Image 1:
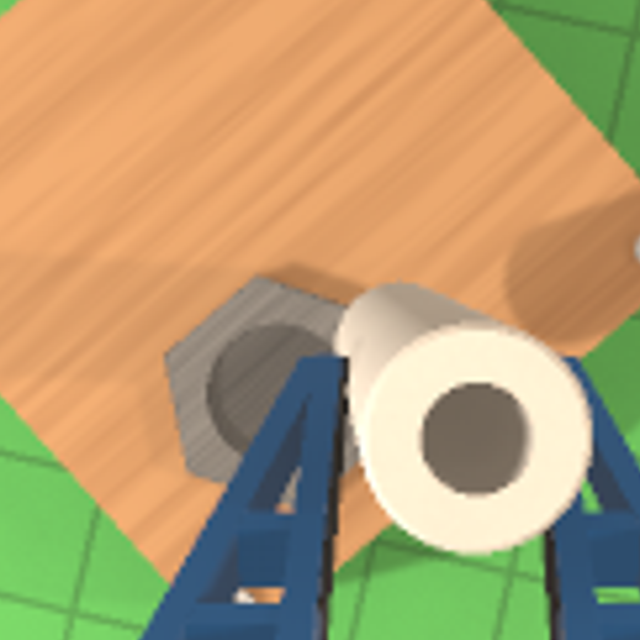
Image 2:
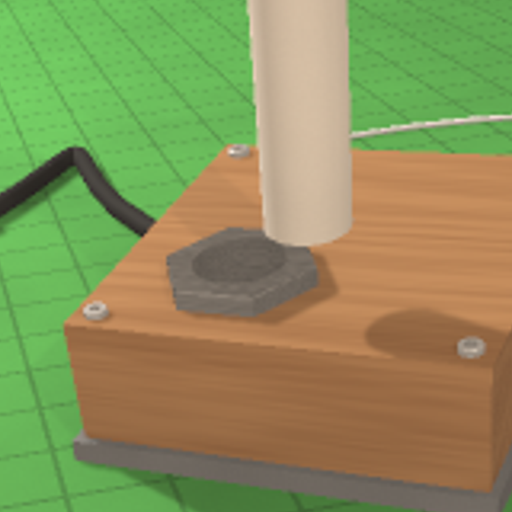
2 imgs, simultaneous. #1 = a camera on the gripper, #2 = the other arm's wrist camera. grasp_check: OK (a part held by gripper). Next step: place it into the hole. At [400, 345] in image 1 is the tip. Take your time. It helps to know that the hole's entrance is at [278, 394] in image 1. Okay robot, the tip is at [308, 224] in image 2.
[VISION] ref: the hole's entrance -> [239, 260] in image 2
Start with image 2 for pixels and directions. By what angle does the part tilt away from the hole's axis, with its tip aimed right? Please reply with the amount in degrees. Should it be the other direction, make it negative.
-1
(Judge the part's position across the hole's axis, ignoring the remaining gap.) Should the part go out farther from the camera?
Yes
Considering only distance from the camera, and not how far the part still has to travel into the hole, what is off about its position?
It is too close to the camera
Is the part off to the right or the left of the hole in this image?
The right
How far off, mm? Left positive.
-15 mm
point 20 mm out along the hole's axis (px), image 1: [269, 408]
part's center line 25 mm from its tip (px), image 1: [411, 358]
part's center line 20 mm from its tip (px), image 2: [303, 129]
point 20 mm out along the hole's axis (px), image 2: [230, 172]
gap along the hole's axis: 12 mm
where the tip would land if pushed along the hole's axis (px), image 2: [312, 279]
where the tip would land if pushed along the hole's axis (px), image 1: [399, 340]
